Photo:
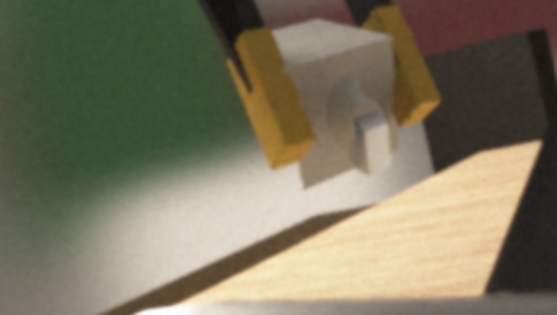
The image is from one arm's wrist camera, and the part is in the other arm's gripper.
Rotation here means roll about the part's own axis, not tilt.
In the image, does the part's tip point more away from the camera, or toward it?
toward

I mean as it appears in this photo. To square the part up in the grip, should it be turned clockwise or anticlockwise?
clockwise

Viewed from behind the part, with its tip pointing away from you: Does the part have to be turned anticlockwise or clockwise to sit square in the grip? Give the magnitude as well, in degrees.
anticlockwise, 7°
